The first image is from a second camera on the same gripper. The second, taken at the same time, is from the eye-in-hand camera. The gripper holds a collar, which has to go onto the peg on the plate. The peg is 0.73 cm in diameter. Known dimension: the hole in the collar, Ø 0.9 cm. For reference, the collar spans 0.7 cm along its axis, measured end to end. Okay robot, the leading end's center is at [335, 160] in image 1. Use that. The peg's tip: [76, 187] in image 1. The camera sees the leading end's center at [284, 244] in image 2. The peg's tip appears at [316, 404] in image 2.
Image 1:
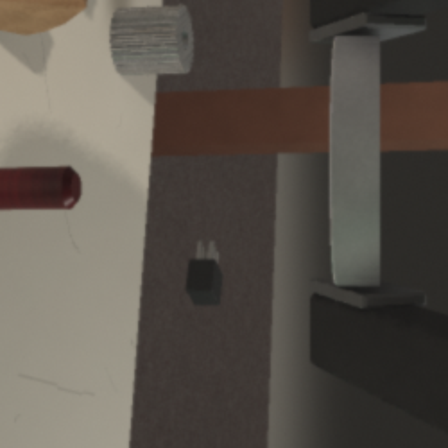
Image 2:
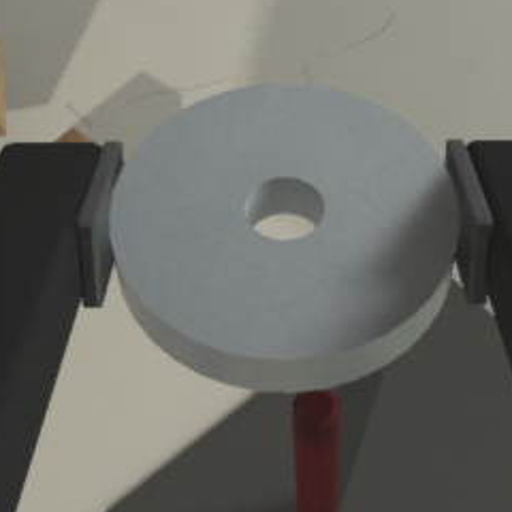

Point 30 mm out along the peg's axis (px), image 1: [251, 184]
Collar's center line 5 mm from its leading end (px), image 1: [367, 160]
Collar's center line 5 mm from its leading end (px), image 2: [284, 218]
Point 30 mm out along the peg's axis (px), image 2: [315, 303]
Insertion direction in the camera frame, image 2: [0.02, 0.62, 0.79]
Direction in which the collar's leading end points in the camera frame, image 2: [0.00, 0.67, 0.74]
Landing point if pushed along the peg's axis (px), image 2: [292, 403]
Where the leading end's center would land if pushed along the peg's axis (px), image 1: [76, 166]

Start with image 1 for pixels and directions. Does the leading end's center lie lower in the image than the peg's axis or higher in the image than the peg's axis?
Higher

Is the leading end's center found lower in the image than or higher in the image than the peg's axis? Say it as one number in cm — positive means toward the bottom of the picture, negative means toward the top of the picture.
-0.35

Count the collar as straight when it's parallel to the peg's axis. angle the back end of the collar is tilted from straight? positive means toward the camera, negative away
-4.0°
